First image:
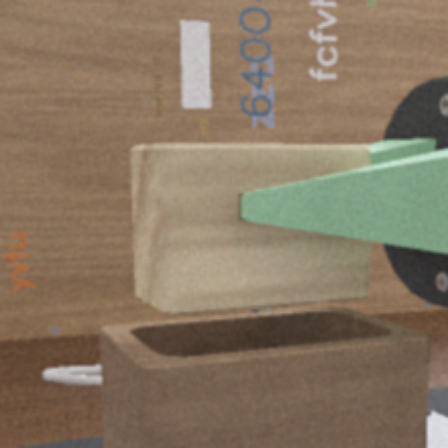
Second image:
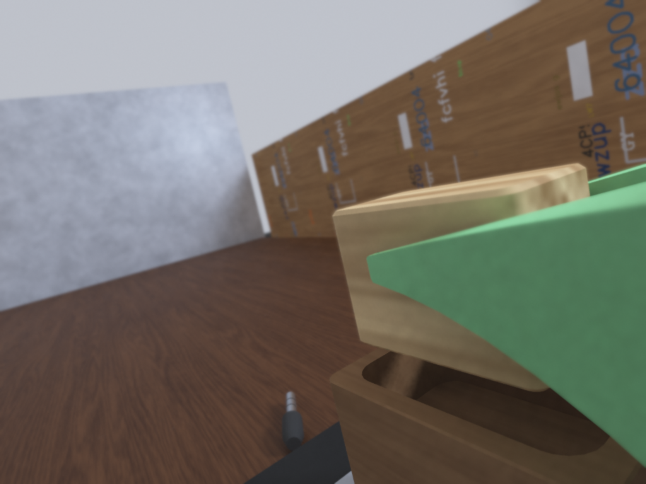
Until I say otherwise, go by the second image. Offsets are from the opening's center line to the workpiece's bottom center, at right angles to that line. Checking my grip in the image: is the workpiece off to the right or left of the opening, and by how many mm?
Left, 2.2 mm
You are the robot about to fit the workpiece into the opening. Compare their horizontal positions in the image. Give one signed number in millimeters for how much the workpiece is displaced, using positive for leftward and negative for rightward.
+2.2 mm
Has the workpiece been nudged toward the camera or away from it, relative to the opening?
Away from it
